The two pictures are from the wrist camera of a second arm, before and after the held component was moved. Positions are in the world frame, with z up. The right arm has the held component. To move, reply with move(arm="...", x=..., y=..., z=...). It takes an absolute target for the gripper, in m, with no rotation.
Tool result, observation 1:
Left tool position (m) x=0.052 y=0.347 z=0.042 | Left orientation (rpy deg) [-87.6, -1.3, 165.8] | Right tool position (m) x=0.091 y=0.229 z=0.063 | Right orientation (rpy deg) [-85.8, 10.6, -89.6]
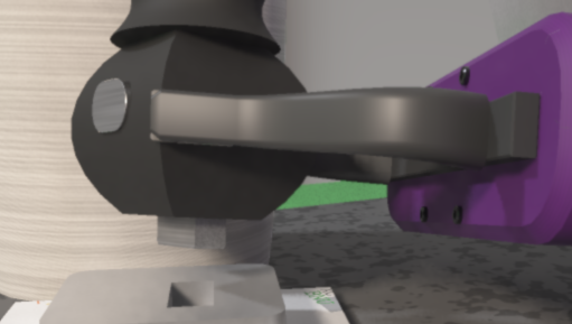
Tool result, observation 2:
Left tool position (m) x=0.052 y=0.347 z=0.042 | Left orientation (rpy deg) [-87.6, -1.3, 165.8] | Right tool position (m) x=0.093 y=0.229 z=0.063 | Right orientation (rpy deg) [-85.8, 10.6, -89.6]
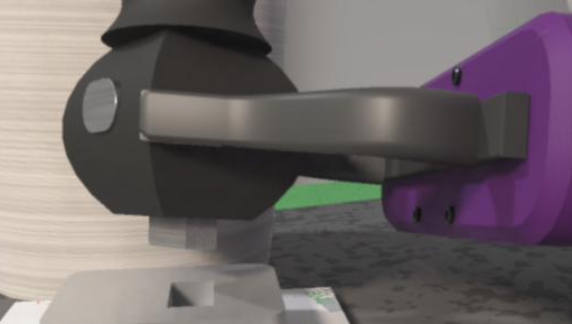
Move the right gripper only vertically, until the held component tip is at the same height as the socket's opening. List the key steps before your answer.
Now at x=0.093 y=0.229 z=0.063
Move by x=0.000 y=0.000 z=-0.013
x: 0.093 + 0.000 = 0.093
y: 0.229 + 0.000 = 0.229
z: 0.063 - 0.013 = 0.050
=> move(arm="right", x=0.093, y=0.229, z=0.050)
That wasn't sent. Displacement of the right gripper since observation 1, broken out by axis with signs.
x=0.002 y=0.000 z=0.000
